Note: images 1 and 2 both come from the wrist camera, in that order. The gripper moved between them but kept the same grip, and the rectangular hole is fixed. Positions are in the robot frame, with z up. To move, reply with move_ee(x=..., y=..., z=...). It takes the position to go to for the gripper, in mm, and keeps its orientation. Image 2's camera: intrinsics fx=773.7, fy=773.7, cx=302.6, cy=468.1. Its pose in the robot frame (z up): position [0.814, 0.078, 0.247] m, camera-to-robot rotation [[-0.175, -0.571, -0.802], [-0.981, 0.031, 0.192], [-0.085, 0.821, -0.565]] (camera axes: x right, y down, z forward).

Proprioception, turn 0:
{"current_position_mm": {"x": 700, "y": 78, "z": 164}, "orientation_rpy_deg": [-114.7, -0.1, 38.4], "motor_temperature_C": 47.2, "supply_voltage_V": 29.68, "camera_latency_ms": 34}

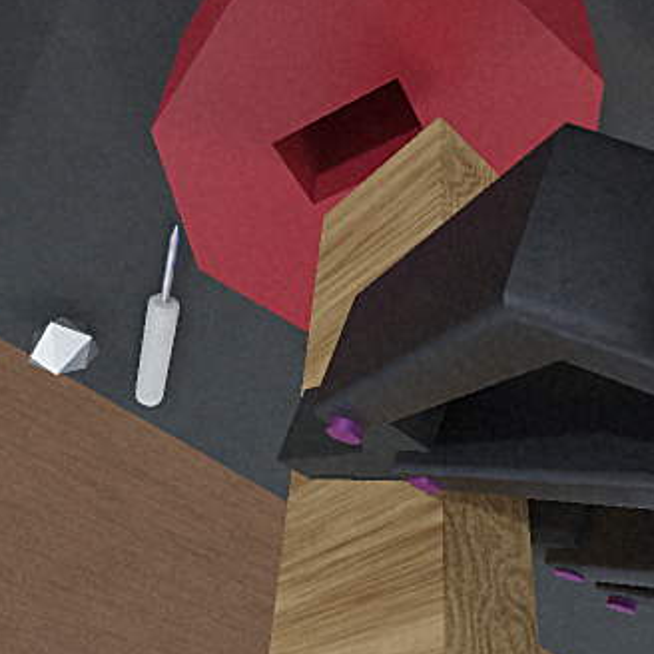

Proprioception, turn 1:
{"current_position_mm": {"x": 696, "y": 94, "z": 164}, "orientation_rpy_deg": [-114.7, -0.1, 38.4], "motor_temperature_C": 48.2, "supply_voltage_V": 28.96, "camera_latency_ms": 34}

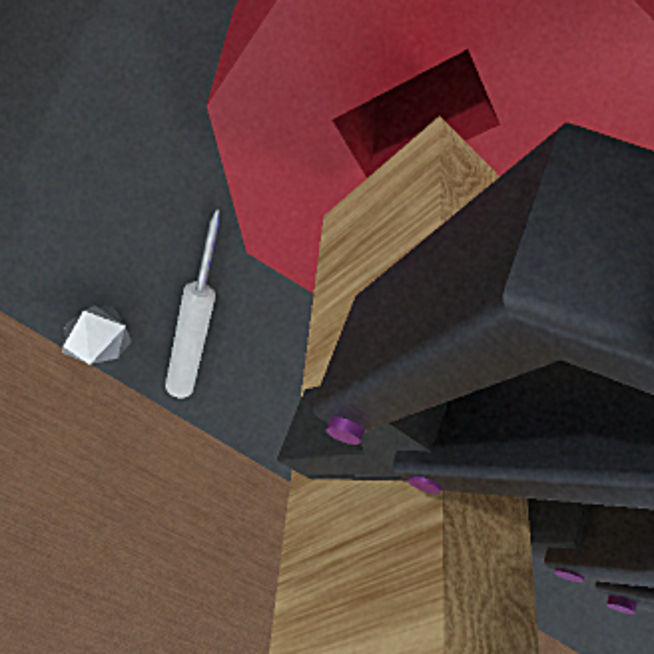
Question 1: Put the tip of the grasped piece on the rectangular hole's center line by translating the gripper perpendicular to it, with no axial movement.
move_ee(x=698, y=93, z=164)
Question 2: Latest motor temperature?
48.2 C
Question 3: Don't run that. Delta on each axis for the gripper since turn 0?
{"x": -4, "y": 16, "z": 0}
